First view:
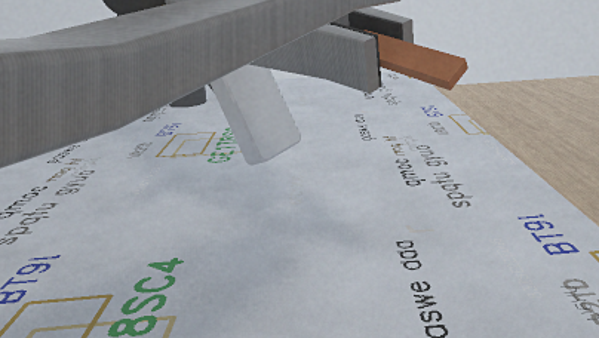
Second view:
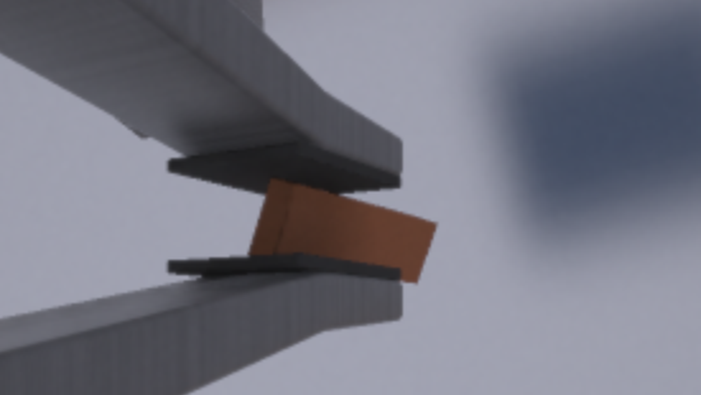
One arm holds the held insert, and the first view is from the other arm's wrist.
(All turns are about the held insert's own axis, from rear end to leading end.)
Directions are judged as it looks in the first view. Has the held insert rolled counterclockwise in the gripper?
yes
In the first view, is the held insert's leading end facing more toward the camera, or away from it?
toward
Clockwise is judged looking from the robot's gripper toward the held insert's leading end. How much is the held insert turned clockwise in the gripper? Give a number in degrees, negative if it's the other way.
20.9
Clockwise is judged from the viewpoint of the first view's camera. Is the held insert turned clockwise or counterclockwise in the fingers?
counterclockwise
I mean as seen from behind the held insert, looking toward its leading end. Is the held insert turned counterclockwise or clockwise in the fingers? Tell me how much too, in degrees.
20.9° clockwise
